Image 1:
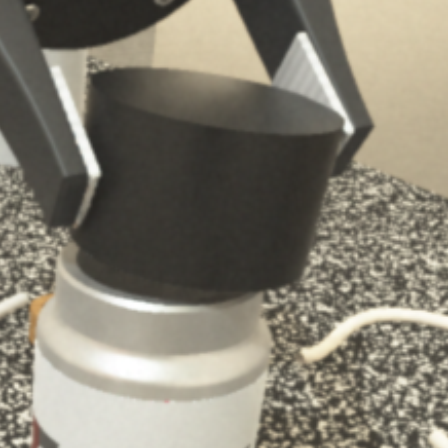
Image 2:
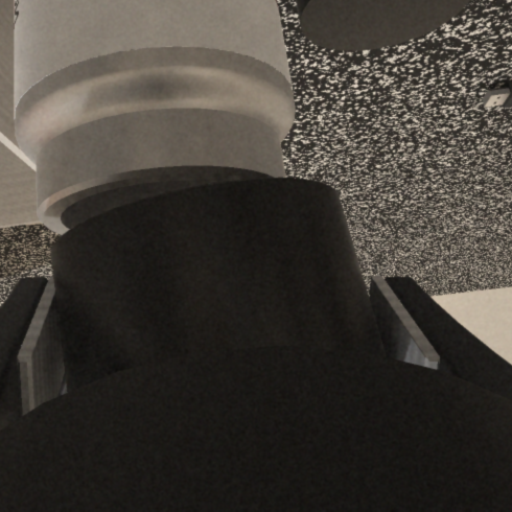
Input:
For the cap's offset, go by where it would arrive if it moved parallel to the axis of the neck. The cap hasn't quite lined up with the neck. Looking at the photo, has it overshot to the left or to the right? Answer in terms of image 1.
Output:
It has overshot to the right.
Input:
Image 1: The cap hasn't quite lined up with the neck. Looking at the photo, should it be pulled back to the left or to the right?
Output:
It should be pulled back to the left.
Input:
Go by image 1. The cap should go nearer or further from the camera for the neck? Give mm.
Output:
Nearer, 2.6 mm.
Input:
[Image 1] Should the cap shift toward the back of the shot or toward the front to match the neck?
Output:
Toward the front
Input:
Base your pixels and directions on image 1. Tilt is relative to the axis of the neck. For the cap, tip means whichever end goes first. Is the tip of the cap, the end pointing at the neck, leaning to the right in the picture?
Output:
No
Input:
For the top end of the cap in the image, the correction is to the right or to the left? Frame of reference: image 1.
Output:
left
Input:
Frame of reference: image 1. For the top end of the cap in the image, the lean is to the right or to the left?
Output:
right
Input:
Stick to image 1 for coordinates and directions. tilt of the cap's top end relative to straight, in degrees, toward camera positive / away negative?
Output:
-3°
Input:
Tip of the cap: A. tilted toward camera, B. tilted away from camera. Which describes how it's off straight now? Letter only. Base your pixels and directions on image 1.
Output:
A
